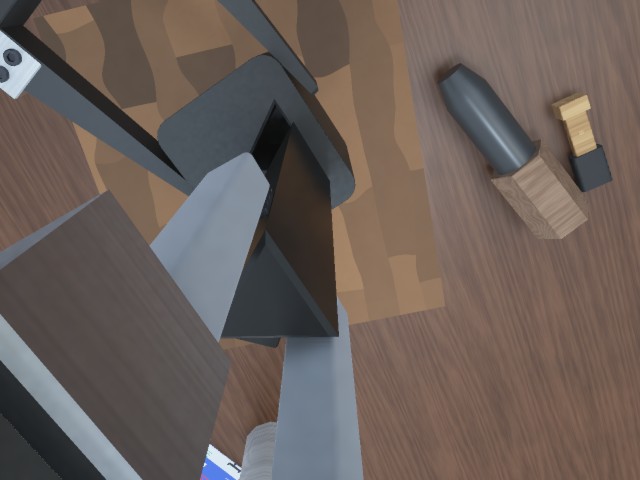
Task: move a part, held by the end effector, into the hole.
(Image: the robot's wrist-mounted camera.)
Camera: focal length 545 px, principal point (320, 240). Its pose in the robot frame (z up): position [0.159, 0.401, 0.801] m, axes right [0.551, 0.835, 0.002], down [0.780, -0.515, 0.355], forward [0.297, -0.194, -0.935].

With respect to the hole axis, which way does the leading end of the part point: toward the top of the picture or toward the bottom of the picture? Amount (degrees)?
1° up
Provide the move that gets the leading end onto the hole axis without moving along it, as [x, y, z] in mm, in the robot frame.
[-6.8, -3.0, 0.0]
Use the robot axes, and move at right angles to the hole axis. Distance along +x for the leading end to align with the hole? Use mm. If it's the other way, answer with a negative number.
-7
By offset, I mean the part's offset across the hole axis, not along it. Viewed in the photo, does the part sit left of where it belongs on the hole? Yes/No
No
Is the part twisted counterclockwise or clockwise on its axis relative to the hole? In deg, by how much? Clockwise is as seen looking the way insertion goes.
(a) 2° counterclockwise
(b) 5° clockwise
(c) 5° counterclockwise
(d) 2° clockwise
d
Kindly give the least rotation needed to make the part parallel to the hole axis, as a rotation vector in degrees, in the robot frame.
[-1, -1, 0]
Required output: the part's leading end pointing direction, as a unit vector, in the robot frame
[-0.02, 0.02, -1.00]
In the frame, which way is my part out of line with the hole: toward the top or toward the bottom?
bottom
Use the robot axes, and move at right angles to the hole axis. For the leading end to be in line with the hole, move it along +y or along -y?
-y
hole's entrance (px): (278, 148)
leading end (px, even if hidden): (294, 161)
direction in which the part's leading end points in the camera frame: [0.00, -0.38, 0.93]
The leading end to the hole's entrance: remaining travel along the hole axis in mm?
Unclear from nearly end-on: about 0 to 8 mm. A look from the side would help.
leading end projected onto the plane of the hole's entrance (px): (295, 159)
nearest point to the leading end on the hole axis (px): (278, 150)
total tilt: 1°
